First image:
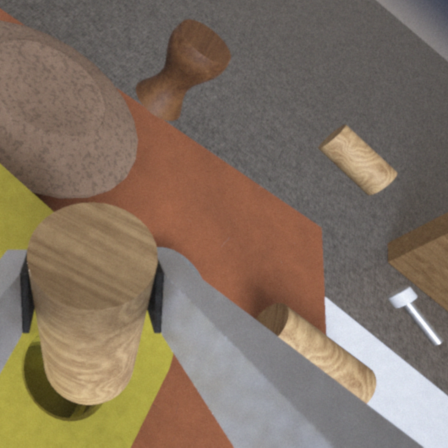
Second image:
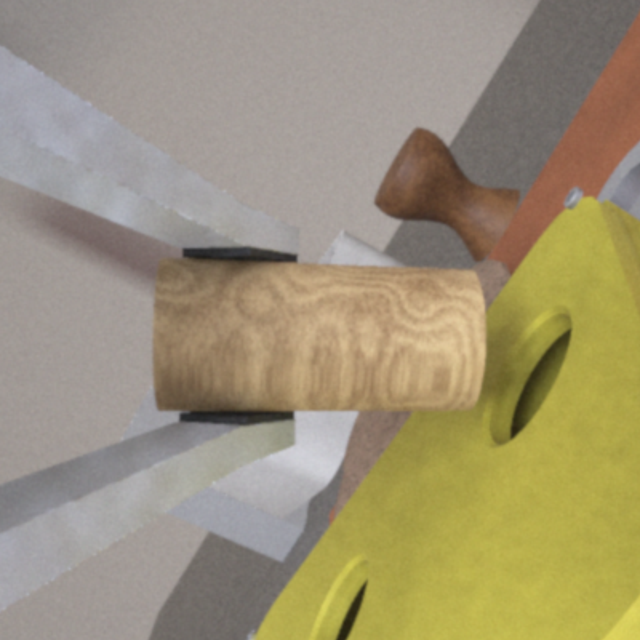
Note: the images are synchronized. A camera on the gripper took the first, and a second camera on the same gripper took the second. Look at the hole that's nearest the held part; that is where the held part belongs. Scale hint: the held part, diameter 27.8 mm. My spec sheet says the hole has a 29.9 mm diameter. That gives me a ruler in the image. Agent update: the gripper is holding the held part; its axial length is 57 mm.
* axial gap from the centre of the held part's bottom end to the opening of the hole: 14.2 mm
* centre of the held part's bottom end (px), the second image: [468, 340]
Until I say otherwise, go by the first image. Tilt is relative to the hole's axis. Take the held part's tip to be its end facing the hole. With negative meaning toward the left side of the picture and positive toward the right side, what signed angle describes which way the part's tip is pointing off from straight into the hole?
+26°
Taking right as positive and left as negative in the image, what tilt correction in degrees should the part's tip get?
-26°
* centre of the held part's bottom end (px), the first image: [89, 358]
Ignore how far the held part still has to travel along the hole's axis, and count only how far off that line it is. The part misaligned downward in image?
Yes
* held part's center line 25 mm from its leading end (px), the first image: [90, 321]
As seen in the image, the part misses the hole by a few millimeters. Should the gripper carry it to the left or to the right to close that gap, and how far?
To the left, 0.7 mm
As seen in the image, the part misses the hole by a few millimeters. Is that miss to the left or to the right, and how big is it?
To the right, 0.7 mm
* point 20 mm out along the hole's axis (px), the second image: [440, 329]
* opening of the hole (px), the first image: [67, 369]
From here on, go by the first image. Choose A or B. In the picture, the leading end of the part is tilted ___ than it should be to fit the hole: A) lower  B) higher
A
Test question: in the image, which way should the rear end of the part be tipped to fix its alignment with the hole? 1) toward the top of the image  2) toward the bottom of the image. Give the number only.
2
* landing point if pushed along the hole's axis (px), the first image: [69, 371]
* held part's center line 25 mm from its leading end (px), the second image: [340, 337]
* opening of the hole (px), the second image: [524, 375]
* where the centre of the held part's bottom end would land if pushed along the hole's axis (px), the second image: [527, 372]
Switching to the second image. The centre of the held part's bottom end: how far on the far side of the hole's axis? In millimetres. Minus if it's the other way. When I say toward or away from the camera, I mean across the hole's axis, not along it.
-0.5
